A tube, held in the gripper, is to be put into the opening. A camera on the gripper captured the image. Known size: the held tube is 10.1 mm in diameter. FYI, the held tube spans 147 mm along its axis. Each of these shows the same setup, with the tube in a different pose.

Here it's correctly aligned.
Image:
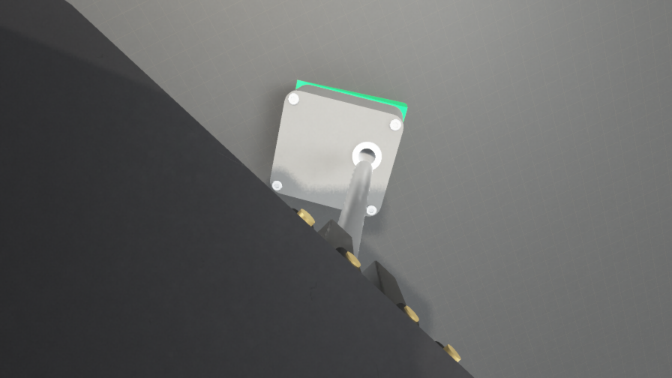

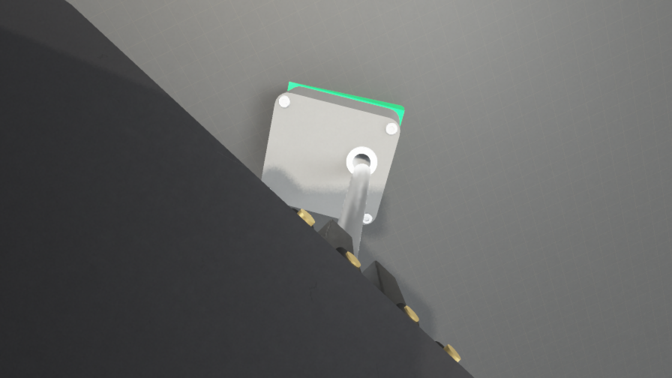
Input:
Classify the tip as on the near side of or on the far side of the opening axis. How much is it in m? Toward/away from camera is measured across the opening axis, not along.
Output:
0.002 m to the far side
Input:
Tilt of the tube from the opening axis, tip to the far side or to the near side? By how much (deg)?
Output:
1 deg to the far side
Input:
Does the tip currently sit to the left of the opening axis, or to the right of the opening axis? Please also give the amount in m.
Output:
0.002 m right
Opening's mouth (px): [361, 162]
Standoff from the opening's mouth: 0.012 m

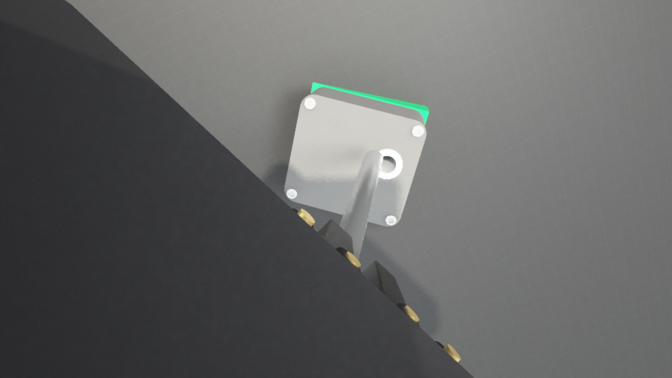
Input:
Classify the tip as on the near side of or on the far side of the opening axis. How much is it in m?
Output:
0.006 m to the near side
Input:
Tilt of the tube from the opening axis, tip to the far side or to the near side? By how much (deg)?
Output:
3 deg to the near side
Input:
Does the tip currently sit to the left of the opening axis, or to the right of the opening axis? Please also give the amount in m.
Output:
0.008 m left
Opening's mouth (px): [387, 164]
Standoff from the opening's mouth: 0.013 m

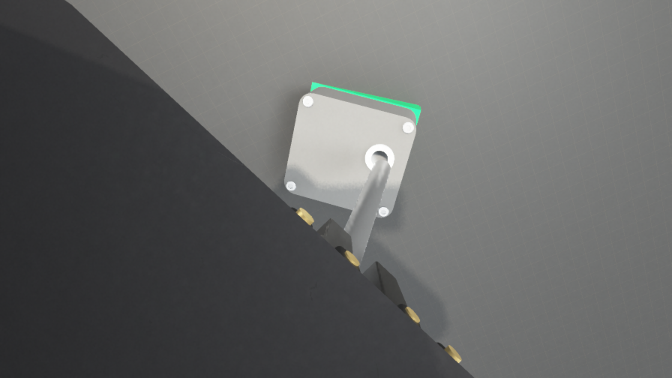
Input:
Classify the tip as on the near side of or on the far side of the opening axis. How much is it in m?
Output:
0.004 m to the near side
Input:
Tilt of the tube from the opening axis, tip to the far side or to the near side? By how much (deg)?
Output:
1 deg to the near side
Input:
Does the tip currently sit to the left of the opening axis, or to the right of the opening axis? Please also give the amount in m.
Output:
0.003 m right
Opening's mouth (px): [379, 158]
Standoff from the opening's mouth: 0.030 m

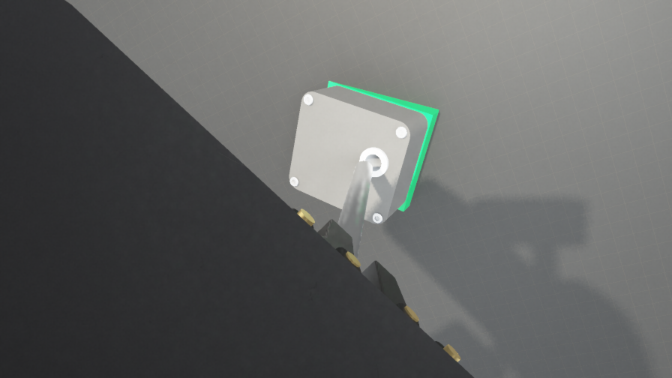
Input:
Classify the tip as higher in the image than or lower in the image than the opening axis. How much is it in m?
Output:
0.002 m higher
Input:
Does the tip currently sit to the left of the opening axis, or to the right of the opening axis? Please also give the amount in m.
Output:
0.003 m right
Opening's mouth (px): [373, 162]
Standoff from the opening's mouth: 0.019 m

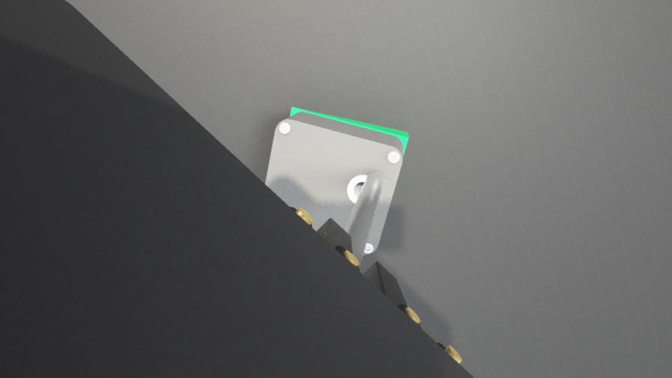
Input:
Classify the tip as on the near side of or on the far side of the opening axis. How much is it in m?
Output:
0.010 m to the near side
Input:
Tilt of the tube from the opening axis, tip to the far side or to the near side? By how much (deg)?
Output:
1 deg to the near side
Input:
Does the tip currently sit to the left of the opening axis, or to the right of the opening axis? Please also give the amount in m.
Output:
0.005 m right
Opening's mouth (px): [362, 190]
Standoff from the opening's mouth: 0.000 m

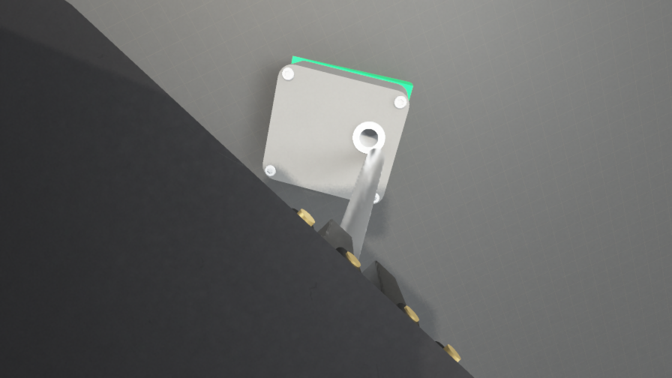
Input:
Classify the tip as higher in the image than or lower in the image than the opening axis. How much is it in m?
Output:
0.009 m lower
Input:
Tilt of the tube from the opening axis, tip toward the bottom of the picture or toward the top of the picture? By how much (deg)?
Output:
4 deg up
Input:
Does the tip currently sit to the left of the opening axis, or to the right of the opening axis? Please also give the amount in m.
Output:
0.005 m right
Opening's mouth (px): [368, 138]
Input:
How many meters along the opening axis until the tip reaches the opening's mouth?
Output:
Unclear when looking along the axis: about 0.000 to 0.017 m. A side view would help.

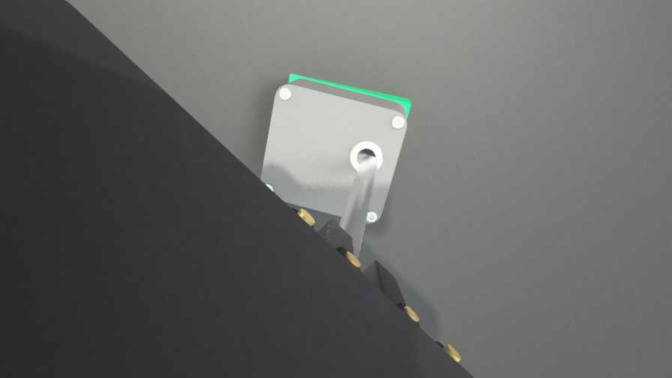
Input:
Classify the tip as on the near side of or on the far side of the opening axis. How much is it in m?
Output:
0.003 m to the far side
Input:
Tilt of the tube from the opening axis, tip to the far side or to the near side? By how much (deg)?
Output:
2 deg to the near side
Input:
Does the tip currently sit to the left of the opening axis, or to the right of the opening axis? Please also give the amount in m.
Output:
0.002 m right
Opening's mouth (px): [366, 157]
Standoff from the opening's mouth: 0.001 m
